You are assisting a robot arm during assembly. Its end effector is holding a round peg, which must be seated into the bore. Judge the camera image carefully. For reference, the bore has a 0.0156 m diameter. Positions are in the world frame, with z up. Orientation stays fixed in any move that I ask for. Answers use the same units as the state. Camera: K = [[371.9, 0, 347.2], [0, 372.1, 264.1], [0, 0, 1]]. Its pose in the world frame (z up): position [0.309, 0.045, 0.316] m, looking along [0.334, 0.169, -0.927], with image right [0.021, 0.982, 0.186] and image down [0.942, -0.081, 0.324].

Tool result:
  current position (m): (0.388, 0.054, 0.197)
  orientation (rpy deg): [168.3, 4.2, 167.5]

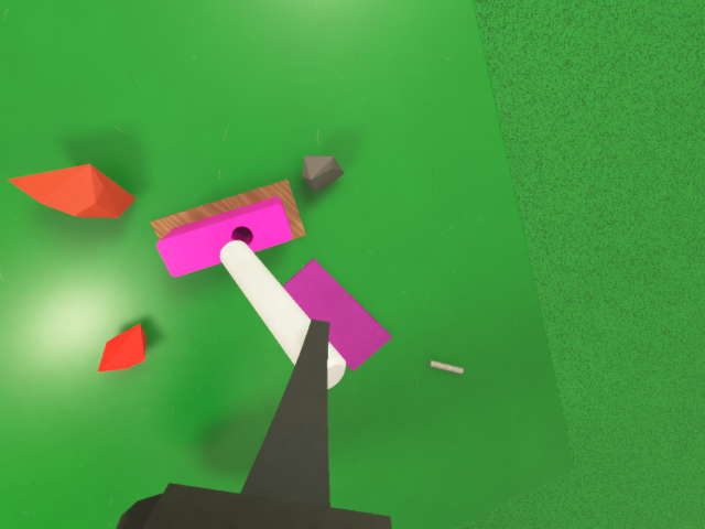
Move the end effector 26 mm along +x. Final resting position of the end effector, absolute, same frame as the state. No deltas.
(0.414, 0.054, 0.197)

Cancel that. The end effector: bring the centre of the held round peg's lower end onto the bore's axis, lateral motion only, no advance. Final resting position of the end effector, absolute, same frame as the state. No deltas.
(0.401, 0.051, 0.197)
